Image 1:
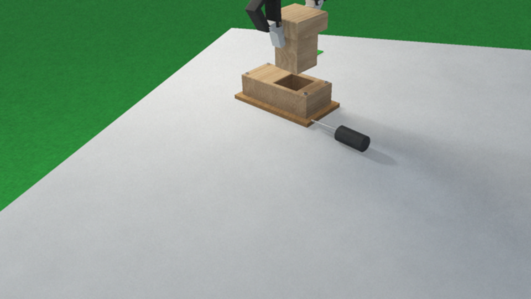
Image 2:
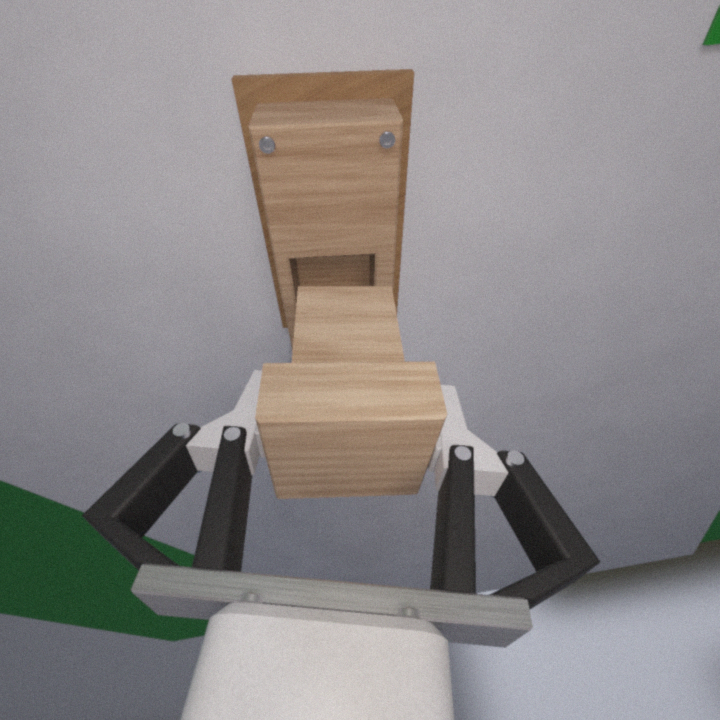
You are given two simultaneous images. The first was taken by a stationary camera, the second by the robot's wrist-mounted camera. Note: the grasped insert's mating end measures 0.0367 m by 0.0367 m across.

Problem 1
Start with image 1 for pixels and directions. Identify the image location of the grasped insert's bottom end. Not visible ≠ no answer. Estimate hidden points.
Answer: (296, 66)

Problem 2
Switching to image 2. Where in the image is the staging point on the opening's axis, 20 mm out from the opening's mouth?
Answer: (336, 321)

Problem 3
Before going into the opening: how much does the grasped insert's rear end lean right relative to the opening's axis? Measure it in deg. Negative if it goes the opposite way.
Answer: -1.1

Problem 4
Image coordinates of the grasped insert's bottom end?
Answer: (344, 319)

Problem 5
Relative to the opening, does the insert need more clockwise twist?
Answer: No.

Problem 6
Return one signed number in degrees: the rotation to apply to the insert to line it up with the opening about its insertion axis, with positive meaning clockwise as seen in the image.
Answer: -3.3

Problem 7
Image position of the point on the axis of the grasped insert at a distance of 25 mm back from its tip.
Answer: (346, 363)

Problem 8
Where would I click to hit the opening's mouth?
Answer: (334, 292)

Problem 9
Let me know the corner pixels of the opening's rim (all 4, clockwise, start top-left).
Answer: (288, 260), (375, 255), (374, 320), (299, 324)

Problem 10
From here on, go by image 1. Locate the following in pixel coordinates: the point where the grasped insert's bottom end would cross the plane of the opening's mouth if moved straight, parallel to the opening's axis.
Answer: (296, 80)

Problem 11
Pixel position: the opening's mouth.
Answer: (294, 81)

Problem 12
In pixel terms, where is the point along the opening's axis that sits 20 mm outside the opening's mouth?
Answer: (294, 66)

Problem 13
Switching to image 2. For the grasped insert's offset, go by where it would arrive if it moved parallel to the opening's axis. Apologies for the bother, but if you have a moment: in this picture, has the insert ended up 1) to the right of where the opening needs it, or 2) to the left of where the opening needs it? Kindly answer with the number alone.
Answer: 1

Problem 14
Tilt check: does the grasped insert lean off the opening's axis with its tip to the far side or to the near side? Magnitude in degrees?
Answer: Near side, 1.4°

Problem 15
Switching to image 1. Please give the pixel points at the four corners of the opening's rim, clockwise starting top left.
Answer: (273, 82), (292, 73), (315, 80), (296, 90)

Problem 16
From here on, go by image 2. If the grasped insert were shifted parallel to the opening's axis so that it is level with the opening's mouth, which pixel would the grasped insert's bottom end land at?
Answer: (342, 291)

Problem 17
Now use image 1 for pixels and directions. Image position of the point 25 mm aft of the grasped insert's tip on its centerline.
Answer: (296, 47)

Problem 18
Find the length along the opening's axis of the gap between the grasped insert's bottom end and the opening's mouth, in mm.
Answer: 19 mm

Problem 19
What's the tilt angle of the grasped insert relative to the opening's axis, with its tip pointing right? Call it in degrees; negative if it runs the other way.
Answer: -0.3
